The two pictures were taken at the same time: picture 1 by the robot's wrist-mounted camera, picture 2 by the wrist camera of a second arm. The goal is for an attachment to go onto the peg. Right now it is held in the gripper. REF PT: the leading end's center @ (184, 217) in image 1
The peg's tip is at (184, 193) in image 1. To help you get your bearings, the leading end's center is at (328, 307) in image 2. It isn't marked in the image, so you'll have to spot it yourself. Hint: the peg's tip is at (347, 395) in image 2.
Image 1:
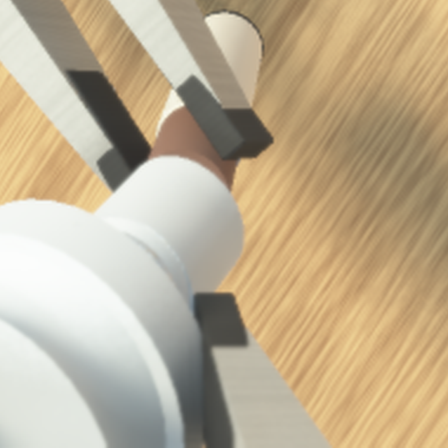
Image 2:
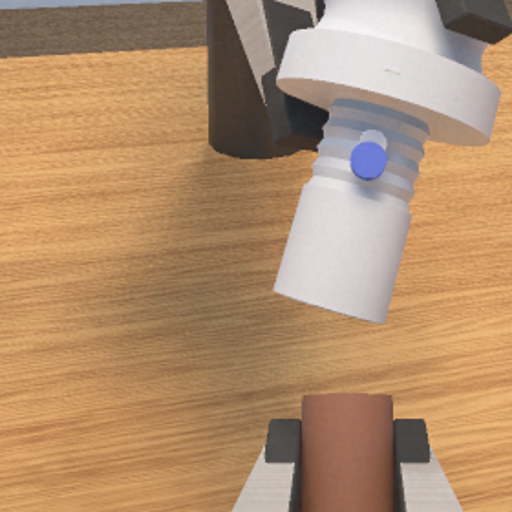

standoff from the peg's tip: 15.9 mm
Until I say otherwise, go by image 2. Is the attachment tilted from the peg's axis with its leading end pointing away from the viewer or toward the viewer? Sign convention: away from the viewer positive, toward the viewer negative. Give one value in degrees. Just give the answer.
10
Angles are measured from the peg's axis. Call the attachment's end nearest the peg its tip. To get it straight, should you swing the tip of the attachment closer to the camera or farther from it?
closer
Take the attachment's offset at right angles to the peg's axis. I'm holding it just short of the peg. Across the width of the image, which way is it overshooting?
To the left.
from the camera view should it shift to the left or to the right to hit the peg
to the right
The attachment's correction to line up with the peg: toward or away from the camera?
Away
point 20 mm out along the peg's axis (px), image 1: (169, 243)
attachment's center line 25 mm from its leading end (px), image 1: (119, 291)
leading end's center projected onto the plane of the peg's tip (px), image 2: (327, 395)
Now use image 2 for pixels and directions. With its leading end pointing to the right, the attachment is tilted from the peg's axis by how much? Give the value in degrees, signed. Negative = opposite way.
-16
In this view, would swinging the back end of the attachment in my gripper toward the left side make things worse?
No
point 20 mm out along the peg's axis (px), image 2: (347, 287)
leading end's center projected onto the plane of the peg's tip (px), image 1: (195, 178)
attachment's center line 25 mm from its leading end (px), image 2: (362, 184)
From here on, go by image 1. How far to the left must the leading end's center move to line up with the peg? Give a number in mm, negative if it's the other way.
1.3
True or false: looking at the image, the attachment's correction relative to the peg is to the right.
False
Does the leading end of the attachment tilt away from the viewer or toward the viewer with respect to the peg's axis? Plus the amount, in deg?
9° toward
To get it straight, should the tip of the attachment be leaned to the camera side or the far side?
Lean it 9° to the far side.
